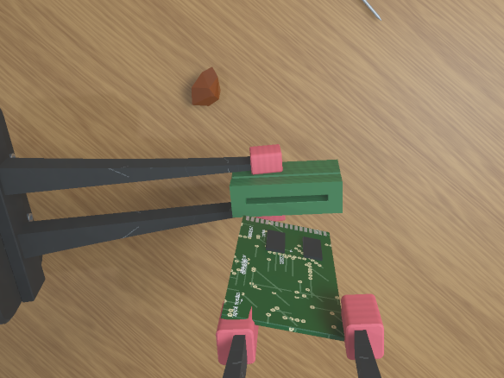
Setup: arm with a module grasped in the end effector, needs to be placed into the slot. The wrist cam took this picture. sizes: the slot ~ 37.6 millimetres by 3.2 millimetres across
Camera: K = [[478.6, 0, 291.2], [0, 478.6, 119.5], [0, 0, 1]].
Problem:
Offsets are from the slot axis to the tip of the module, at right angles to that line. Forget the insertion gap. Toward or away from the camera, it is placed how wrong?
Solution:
Too much toward the camera
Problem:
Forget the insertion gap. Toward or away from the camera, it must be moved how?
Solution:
Away from the camera
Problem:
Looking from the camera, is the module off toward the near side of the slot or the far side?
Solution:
Near side
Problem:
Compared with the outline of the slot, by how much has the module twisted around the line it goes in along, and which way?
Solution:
Clockwise, 14.9°.
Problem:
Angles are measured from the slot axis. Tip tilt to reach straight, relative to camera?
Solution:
6.8° toward the camera.
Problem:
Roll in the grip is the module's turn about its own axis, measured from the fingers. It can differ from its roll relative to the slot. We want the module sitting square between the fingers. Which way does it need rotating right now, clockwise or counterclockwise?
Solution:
It needs rotating counterclockwise, by 14.9°.
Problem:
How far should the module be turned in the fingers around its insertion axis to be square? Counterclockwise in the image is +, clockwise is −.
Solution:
14.9°
